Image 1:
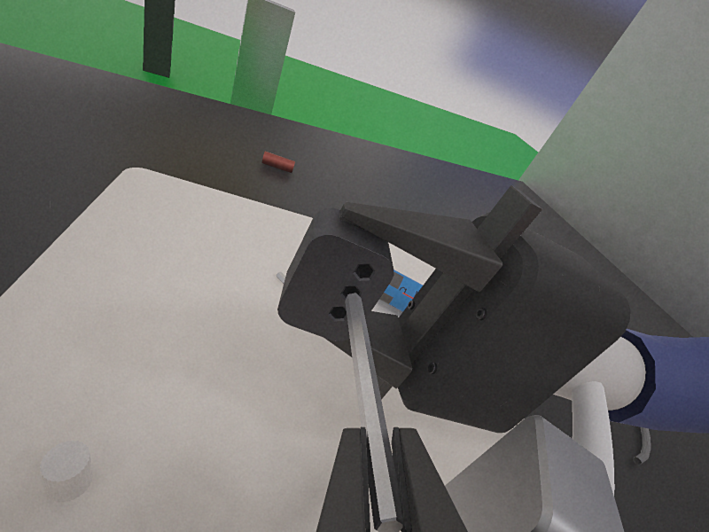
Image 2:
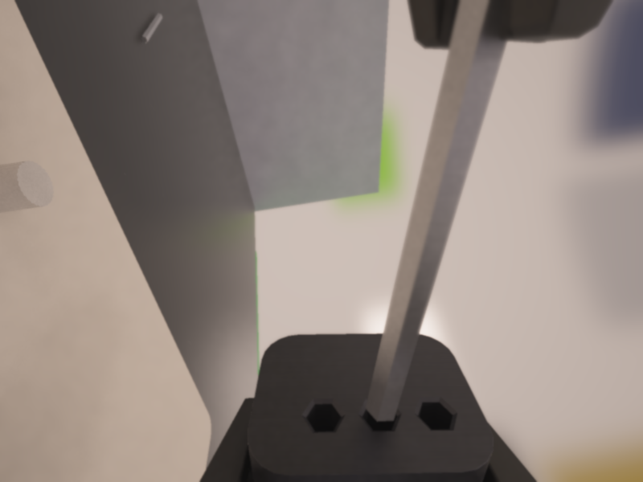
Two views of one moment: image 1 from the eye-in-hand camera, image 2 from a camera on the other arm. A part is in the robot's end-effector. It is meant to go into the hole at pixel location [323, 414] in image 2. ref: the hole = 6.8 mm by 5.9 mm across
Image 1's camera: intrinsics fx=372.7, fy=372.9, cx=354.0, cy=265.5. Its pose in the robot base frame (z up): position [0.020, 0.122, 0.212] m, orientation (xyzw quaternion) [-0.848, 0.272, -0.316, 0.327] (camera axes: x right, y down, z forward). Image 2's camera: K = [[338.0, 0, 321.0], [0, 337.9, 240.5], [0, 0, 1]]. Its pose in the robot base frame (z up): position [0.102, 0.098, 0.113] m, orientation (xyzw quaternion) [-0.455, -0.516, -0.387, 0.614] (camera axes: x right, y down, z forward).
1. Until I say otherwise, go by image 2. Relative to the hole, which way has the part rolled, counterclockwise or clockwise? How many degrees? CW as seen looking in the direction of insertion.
counterclockwise, 5°
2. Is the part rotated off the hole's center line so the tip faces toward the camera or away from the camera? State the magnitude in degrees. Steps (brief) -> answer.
If it were straight, the part would be seen about 39° from end-on
It's seen about 38° from end-on
Its tail end leans 39 - 38 = 1° toward the camera, so its tip points away from the camera
Final answer: away, 1°
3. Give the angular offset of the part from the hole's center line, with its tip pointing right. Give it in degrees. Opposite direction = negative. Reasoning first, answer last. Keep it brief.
Tip at (381, 408)
50 mm back along its center line: (455, 129)
If it were straight, that would be at (412, 125)
The difference has a component of 41.9 px right
At about 8.67 px/mm, that's 41.9 / 8.67 = 4.8 mm
Its tail end leans asin(4.8 / 50) = 6° that way, so its tip points left
Final answer: -6
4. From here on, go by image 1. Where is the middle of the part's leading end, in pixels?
(353, 298)
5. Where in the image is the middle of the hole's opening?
(338, 313)
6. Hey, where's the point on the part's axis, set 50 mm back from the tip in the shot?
(370, 407)
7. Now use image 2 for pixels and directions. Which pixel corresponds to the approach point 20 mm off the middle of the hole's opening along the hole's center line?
(323, 332)
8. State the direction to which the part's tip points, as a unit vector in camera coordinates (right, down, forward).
[-0.09, 0.88, 0.46]
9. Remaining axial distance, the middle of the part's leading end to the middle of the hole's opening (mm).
2.5 mm
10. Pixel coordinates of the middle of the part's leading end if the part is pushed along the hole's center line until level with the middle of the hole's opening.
(380, 417)
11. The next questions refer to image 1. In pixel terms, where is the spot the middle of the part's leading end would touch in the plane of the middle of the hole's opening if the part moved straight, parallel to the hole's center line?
(352, 294)
